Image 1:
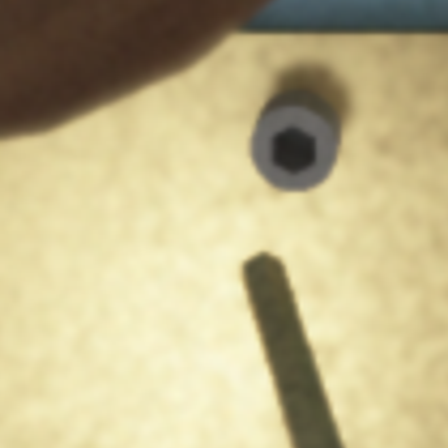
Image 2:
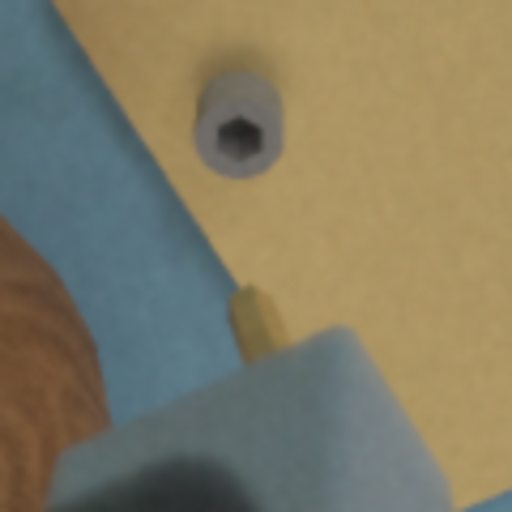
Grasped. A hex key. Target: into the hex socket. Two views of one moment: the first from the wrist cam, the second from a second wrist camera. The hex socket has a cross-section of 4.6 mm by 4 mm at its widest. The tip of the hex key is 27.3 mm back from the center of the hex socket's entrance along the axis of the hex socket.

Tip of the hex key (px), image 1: x=261, y=268
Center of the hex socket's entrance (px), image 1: x=293, y=150
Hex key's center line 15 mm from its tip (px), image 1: x=298, y=385
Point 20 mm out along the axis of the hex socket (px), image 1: x=270, y=226
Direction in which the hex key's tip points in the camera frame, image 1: [-0.26, -0.65, 0.72]
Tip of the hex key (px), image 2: x=249, y=307
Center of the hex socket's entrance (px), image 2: x=239, y=139
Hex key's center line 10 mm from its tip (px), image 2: x=262, y=339
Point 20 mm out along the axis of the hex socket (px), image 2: x=240, y=260
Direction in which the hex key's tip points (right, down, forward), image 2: [-0.07, -0.09, 0.99]
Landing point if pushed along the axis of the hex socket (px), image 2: x=247, y=135
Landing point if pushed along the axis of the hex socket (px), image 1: x=293, y=159
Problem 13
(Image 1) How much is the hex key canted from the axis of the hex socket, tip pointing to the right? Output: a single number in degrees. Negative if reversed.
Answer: -19
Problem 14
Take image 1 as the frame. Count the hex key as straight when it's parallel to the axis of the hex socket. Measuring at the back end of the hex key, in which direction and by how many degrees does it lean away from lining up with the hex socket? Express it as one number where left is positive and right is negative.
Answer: -19°
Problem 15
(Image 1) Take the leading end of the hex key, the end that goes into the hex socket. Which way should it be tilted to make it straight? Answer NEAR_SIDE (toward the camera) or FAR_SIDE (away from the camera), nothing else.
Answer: FAR_SIDE
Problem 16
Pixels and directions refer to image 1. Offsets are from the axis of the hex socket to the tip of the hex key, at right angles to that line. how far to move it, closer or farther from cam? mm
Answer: closer, 0.8 mm
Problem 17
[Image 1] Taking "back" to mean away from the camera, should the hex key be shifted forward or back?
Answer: forward
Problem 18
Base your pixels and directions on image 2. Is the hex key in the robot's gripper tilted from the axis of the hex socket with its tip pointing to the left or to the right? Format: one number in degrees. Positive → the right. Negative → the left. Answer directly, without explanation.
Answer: -5
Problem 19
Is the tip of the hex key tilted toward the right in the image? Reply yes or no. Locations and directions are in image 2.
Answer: no
